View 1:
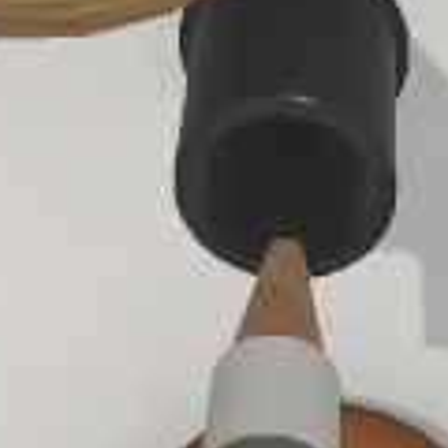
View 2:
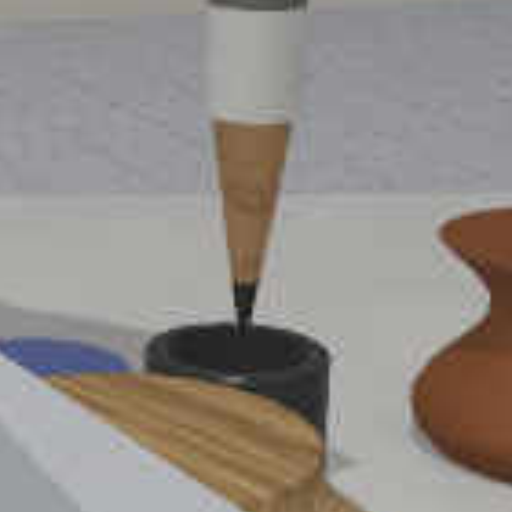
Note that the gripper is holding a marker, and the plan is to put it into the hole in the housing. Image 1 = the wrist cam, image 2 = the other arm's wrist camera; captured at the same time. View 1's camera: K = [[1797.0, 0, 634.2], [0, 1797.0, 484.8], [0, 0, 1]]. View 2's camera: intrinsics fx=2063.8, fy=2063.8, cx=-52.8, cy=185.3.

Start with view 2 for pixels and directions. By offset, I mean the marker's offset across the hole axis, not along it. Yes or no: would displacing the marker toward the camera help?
Yes
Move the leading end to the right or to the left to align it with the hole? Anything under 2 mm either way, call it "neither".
neither
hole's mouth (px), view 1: [285, 193]
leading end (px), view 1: [288, 213]
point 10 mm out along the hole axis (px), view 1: [282, 240]
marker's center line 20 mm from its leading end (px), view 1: [281, 312]
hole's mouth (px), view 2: [237, 349]
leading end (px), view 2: [243, 332]
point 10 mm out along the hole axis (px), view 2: [240, 284]
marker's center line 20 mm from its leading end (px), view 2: [248, 202]
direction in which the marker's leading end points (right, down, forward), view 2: [-0.01, 0.97, 0.24]
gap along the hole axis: 2.3 mm
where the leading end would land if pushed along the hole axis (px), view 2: [242, 347]
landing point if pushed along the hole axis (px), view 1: [289, 203]
